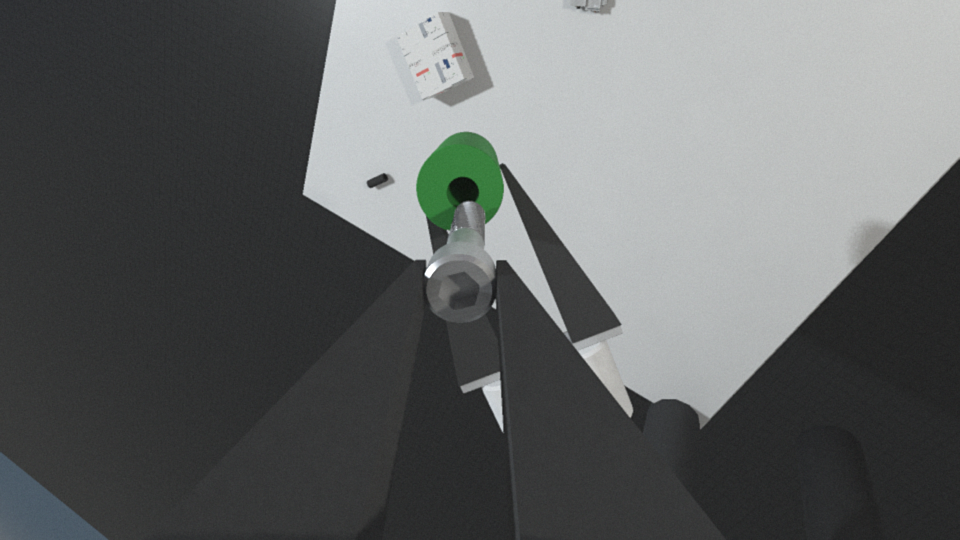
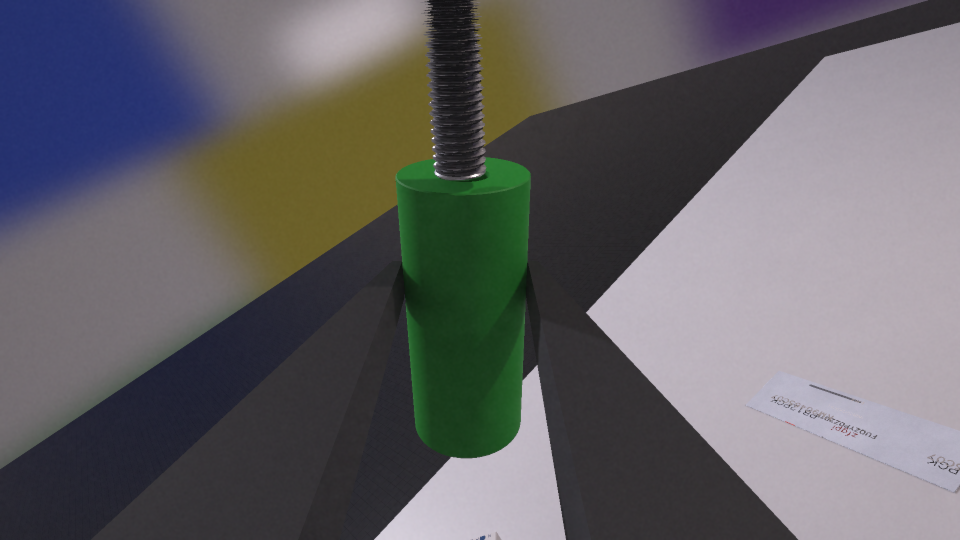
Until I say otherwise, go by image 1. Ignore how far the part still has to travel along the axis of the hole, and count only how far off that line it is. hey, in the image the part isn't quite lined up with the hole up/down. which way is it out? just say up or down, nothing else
down
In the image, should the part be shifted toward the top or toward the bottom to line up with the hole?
Toward the top
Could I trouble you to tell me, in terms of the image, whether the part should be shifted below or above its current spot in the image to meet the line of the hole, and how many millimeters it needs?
Above, 10.9 mm
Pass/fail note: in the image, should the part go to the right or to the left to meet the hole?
To the left
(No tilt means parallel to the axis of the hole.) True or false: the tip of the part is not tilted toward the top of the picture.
False
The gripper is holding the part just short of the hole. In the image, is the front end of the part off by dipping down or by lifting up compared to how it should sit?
up
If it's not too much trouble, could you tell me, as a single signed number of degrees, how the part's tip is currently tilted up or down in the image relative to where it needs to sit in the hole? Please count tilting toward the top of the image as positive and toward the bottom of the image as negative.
+2°
